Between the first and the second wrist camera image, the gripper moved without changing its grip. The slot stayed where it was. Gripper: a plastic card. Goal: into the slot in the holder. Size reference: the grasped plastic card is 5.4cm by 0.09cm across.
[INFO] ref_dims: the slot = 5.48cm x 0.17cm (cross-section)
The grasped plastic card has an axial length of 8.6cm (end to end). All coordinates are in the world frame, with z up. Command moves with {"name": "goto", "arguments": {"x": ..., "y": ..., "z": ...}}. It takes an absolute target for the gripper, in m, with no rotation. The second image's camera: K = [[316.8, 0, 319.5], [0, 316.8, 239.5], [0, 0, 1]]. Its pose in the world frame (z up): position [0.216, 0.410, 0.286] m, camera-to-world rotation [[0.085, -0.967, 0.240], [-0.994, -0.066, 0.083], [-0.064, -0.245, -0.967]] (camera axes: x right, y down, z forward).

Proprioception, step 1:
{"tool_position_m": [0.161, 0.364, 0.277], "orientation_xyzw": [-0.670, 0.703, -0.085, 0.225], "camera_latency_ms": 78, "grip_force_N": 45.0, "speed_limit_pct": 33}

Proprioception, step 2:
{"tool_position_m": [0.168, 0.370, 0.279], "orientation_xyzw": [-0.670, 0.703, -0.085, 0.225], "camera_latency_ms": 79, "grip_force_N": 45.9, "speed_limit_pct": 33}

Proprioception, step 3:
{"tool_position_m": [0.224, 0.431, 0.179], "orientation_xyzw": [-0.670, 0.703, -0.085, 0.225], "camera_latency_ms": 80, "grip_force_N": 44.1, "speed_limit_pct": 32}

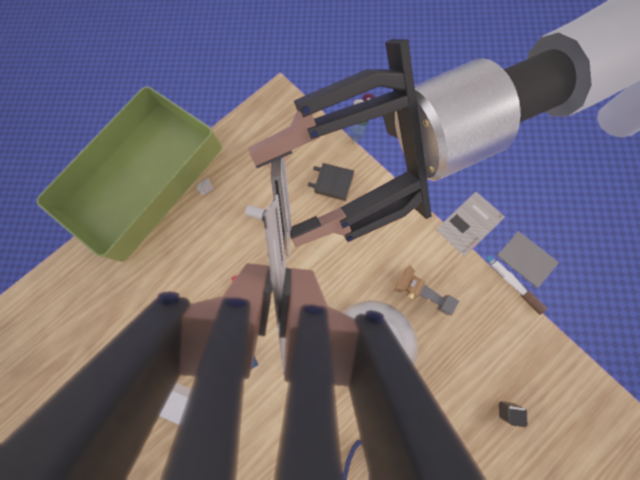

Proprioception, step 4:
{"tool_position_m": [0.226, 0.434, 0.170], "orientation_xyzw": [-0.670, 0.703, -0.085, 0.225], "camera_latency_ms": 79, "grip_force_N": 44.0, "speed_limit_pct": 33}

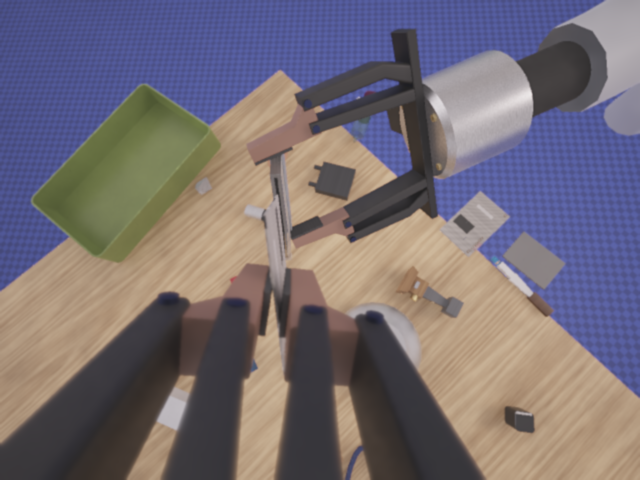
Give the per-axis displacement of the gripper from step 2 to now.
[0.058, 0.064, -0.109]
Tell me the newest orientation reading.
[-0.670, 0.703, -0.085, 0.225]
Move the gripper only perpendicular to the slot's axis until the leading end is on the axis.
{"name": "goto", "arguments": {"x": 0.230, "y": 0.434, "z": 0.175}}
